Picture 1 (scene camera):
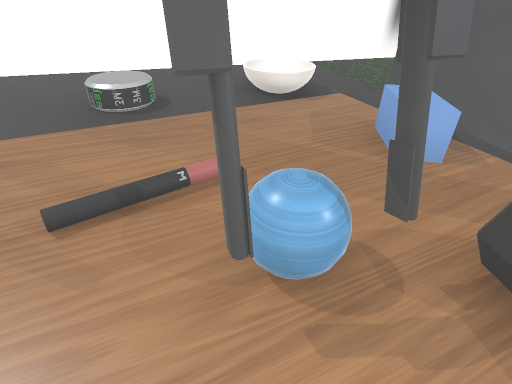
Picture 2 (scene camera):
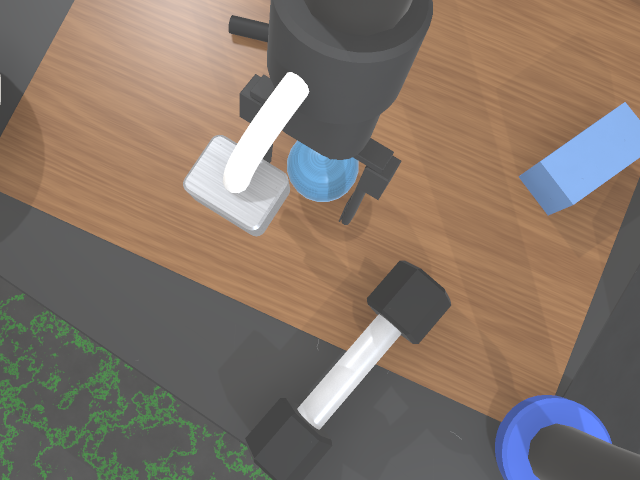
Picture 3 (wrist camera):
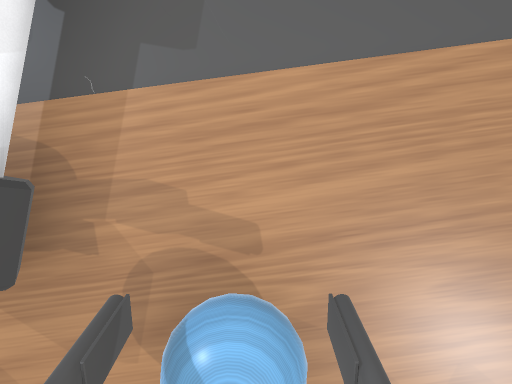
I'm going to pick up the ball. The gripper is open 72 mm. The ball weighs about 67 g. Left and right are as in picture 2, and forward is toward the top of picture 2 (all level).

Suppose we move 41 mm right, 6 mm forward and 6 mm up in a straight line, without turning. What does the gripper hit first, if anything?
The ball
